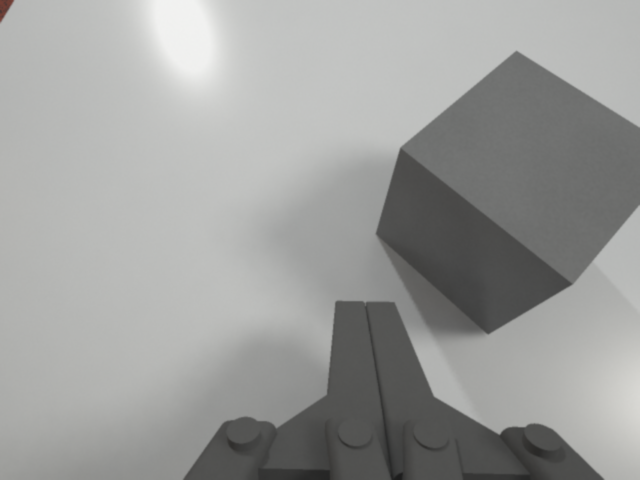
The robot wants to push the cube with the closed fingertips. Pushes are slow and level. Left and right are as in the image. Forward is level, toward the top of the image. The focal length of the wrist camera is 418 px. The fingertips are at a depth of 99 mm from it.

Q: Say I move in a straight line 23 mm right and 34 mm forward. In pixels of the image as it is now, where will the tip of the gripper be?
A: (440, 213)

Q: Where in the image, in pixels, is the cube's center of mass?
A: (501, 201)

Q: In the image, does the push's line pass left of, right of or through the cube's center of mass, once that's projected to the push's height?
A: Left of it

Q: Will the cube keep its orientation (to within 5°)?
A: No.

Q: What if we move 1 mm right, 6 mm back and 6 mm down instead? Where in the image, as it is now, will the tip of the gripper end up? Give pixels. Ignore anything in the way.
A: (366, 369)

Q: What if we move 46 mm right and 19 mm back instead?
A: (579, 426)
